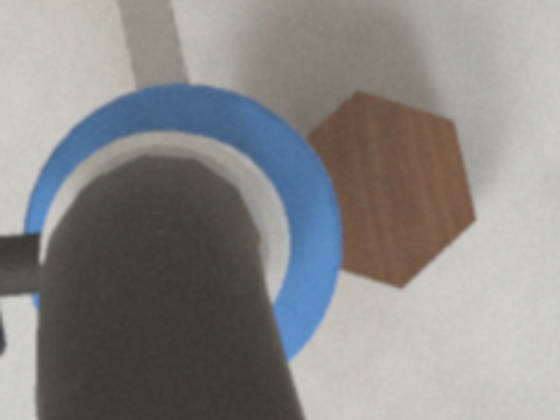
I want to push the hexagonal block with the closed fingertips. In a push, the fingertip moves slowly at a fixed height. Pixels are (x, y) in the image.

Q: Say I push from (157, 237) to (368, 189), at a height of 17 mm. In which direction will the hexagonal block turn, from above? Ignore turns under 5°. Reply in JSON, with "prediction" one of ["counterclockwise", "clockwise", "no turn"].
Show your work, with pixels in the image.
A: In the image, it goes mostly right.
The center of mass is at (378, 188).
The push's line passes through the center of mass.
Pushing right, through the center of mass, slides it with almost no turn.
Answer: {"prediction": "no turn"}
